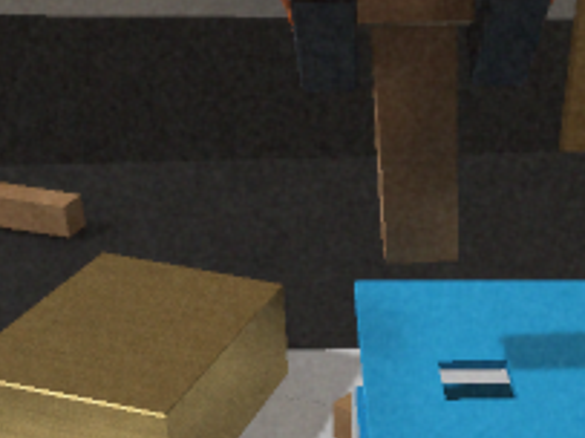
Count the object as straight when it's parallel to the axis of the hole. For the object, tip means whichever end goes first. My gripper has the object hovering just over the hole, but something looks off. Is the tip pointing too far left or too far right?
Too far right.
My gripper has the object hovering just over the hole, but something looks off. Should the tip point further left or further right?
Further left.
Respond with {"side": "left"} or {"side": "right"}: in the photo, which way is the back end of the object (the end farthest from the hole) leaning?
{"side": "left"}
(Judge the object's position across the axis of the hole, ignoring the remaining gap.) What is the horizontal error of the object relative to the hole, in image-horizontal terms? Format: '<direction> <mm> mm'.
left 14.0 mm
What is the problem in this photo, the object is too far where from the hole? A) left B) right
A
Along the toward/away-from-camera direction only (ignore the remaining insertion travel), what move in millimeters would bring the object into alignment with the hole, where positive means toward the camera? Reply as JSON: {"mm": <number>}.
{"mm": 8.4}
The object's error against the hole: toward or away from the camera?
Away
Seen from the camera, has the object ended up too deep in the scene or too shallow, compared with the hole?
Too deep
